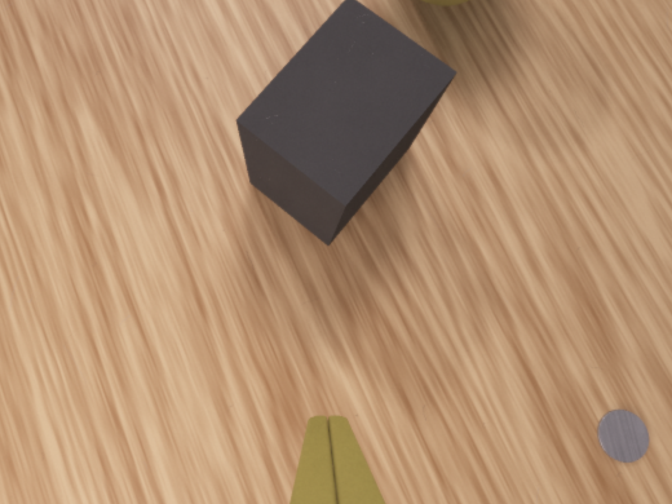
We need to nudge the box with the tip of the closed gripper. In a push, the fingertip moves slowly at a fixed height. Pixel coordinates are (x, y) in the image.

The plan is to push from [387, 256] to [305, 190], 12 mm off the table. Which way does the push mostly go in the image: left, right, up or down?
left

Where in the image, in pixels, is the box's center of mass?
[337, 136]

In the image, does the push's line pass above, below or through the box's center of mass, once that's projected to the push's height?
Below it

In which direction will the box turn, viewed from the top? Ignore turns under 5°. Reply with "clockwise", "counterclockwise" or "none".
clockwise
